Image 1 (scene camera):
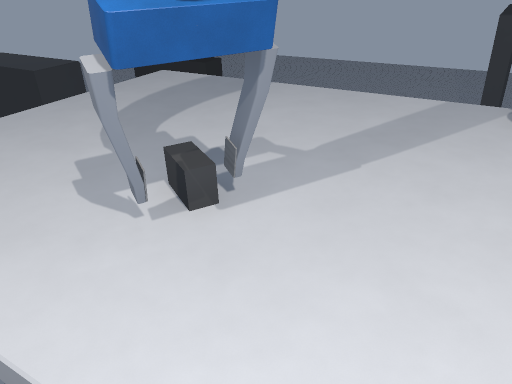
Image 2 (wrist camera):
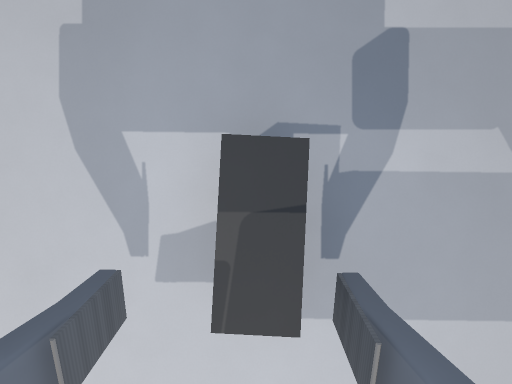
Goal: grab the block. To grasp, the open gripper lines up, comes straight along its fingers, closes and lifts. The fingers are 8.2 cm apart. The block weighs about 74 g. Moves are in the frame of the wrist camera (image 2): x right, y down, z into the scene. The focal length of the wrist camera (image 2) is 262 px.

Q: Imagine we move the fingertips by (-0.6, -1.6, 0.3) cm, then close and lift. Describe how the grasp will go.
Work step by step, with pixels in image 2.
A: Open fingertips: (113, 252) and (318, 255)
Their height above the table: 2.4 cm
Way in: clear.
The fingers overlap it by 2.1 cm from their tips.
Width at the pads: 3.0 cm
Once gripped, the pads press on it head-on.
Weight: about 74 g
Center of mass: (259, 227)
The pads can hold that.
Answer: It's held firmly, and lifts cleanly.
